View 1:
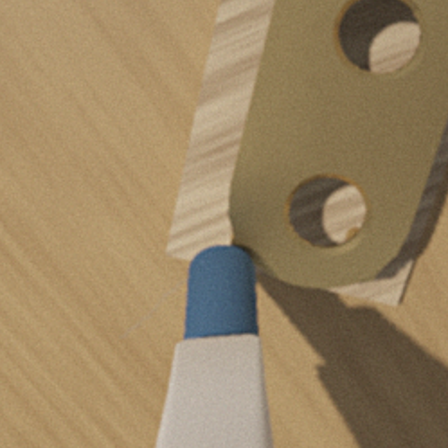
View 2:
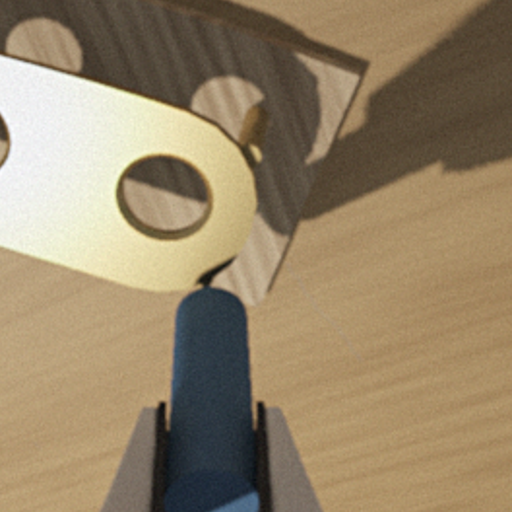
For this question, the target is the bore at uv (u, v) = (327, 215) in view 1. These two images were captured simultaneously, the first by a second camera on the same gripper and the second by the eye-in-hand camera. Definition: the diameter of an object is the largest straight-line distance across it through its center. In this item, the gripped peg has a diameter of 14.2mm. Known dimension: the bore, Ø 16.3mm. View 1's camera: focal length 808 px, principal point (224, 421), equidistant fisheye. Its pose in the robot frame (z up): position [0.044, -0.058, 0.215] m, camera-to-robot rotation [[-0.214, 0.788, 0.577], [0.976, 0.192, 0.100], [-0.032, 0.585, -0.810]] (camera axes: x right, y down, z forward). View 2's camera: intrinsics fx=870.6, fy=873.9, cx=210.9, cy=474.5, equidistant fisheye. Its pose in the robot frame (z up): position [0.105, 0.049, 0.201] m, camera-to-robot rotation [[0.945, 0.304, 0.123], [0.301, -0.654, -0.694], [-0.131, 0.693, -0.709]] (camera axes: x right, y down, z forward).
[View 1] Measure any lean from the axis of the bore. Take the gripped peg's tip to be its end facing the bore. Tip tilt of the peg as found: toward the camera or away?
As found, the tip is tilted 7° toward the camera.

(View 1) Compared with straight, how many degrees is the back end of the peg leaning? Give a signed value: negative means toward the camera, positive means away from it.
+7°

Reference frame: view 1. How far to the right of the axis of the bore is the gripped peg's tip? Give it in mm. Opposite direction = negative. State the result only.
-23

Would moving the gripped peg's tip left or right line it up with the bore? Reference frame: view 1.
right

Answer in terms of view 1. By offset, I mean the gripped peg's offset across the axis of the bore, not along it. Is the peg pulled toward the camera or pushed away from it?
pushed

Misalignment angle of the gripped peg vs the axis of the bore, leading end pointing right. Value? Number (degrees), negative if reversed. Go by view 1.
-1

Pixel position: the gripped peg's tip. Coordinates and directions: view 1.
(221, 273)

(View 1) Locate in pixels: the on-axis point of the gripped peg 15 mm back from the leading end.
(221, 314)

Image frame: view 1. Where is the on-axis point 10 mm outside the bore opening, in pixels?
(331, 233)

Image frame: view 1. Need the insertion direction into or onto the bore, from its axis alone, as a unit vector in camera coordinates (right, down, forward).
[0.03, -0.59, 0.81]

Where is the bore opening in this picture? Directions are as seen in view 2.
(163, 198)

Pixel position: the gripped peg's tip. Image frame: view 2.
(211, 317)

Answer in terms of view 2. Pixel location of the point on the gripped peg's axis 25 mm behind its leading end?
(211, 396)

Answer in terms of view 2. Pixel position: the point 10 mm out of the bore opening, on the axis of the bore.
(153, 222)

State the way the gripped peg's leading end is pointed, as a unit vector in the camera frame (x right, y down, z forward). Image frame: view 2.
[0.00, -0.68, 0.73]

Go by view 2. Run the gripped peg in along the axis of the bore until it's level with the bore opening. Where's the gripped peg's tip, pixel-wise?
(214, 304)

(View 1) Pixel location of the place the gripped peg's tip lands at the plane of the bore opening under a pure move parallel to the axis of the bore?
(222, 263)

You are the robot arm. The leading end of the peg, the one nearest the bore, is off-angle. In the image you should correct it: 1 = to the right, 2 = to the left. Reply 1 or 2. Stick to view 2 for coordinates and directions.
1

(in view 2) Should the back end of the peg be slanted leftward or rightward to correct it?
It should be slanted leftward.

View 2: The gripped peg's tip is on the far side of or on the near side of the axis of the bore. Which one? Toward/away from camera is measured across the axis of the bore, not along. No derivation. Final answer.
far side

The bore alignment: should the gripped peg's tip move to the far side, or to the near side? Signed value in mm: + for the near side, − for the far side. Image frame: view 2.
20
